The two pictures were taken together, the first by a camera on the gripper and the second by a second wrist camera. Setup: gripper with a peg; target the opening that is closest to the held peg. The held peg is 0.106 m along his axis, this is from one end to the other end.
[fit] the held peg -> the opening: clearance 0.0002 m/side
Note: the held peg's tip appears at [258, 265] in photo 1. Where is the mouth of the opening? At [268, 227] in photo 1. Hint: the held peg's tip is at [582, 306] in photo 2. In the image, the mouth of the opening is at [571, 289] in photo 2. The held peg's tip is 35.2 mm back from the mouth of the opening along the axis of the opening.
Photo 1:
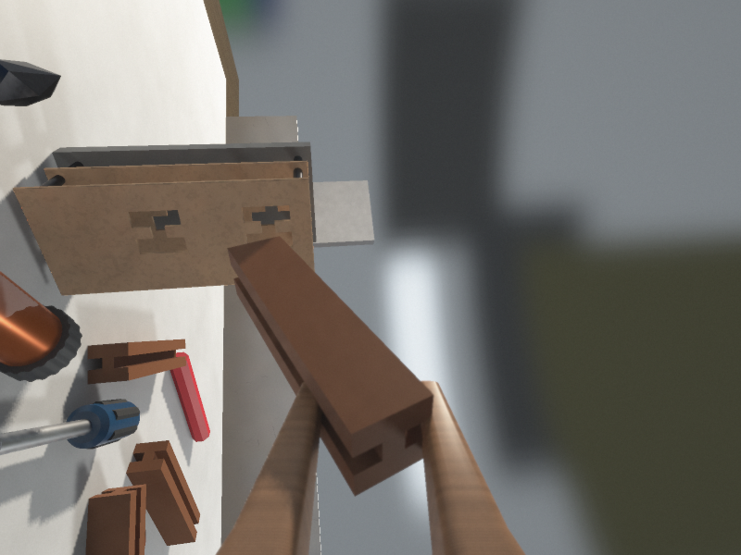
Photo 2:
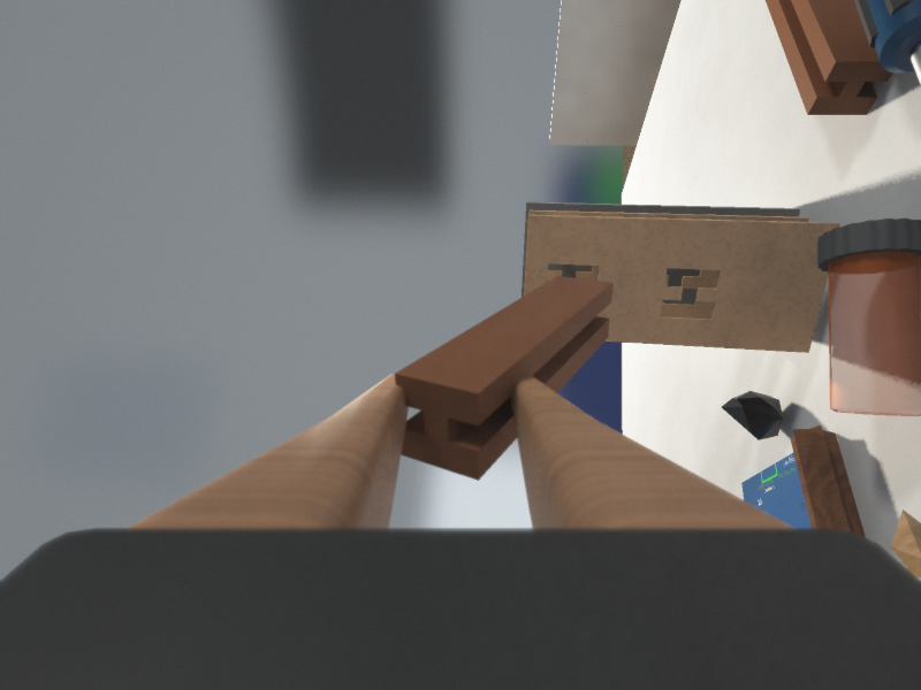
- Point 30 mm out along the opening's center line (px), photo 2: [576, 305]
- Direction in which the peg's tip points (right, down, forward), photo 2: [0.50, -0.32, 0.80]
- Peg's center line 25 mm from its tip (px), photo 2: [560, 324]
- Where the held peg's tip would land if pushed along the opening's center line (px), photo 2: [576, 287]
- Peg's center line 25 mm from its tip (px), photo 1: [278, 291]
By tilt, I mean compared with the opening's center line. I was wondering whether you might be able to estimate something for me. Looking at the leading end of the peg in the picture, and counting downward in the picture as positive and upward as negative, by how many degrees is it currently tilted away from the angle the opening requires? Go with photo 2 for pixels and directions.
-3°
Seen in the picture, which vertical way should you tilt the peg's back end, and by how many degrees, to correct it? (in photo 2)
Up, 3°
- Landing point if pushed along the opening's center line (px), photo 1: [263, 229]
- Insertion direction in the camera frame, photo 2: [0.14, -0.32, 0.94]
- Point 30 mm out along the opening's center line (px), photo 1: [263, 257]
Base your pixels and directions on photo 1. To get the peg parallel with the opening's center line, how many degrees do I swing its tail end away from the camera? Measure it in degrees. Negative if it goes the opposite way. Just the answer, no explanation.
9
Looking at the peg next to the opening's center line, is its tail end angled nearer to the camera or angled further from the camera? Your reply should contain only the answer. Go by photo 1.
Nearer
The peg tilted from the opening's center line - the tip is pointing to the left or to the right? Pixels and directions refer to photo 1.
Left
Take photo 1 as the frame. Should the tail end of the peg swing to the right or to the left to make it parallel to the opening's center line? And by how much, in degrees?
21 degrees left
